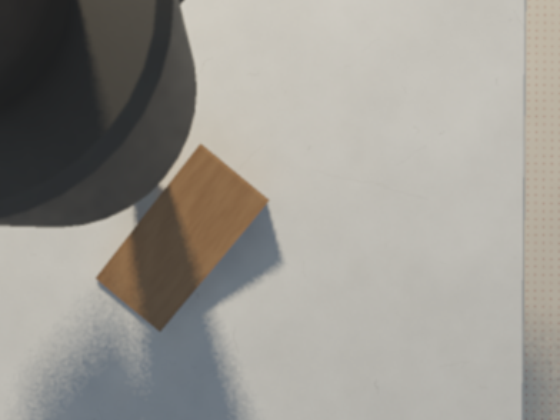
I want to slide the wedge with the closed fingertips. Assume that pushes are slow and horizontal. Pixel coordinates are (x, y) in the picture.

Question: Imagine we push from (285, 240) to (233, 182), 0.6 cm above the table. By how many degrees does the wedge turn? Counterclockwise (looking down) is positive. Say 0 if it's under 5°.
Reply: 27
